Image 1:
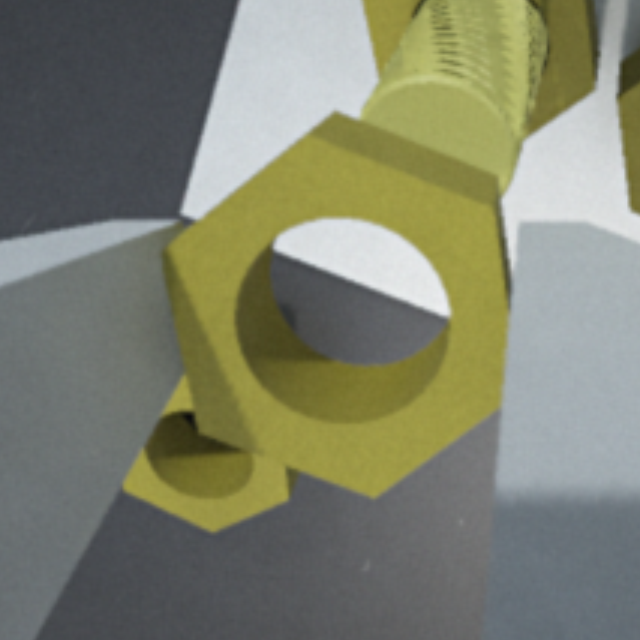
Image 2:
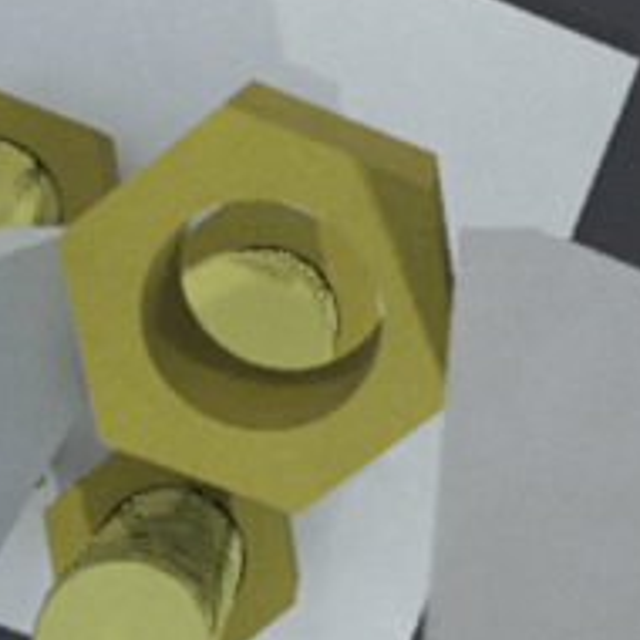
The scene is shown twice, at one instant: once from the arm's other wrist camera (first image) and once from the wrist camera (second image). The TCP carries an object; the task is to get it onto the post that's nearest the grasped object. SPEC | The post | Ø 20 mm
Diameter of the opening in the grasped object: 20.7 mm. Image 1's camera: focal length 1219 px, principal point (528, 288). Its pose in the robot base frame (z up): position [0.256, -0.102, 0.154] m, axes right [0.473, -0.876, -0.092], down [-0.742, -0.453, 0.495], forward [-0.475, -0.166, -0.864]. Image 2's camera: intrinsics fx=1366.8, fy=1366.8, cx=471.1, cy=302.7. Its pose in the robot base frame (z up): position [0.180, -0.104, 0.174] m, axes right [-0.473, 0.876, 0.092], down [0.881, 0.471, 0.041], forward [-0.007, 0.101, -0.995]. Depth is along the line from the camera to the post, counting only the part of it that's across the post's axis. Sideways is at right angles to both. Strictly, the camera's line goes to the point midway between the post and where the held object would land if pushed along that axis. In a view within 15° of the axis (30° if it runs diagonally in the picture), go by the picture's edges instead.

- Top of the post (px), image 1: (434, 155)
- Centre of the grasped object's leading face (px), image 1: (365, 276)
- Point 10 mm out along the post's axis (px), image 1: (419, 192)
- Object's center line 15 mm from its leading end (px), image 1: (345, 317)
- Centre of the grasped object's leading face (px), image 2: (287, 268)
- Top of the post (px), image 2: (241, 341)
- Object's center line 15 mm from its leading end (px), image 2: (264, 311)
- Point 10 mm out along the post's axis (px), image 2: (234, 348)
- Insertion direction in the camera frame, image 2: [-0.09, -0.04, 0.99]
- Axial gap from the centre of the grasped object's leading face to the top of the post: 15 mm
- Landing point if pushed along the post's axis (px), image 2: (292, 266)
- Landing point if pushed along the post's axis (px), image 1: (391, 216)

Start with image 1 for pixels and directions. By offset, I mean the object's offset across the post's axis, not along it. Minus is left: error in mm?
-2 mm

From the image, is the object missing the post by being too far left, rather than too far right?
Yes

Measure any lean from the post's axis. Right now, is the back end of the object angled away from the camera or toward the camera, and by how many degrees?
Toward the camera, 14.7 degrees

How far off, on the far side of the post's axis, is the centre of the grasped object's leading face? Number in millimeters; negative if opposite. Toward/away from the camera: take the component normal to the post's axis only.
10
